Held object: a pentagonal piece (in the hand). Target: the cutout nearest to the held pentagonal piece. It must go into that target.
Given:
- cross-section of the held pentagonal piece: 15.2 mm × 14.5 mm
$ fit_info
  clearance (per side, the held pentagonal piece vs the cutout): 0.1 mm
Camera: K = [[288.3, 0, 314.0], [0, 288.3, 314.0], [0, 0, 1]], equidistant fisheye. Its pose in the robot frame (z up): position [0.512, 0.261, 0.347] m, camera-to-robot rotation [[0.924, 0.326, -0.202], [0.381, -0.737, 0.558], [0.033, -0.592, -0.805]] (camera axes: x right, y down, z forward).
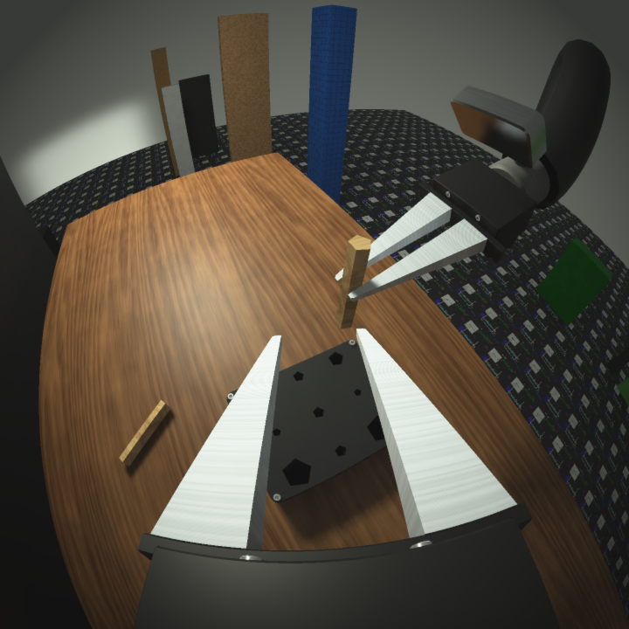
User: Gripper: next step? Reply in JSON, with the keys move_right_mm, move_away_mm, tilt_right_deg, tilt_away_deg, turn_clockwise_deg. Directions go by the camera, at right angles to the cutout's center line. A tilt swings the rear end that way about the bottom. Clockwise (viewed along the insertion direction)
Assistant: {"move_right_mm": 0.0, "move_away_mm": -0.1, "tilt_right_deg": 0, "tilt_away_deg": 0, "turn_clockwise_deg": 0}
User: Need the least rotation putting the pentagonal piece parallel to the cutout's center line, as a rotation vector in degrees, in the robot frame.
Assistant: [0, 0, 0]
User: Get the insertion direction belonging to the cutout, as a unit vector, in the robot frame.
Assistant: [0.00, 0.00, -1.00]
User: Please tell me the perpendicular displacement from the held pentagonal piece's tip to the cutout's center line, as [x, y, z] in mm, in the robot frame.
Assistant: [0.0, -0.1, 0.0]
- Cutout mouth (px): x=336, y=358
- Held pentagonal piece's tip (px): x=344, y=322
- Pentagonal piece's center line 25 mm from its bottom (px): x=348, y=304
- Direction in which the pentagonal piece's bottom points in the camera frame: [-0.04, 0.59, 0.81]
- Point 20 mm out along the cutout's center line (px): x=338, y=349
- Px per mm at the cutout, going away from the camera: 0.8
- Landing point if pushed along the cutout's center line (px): x=336, y=358
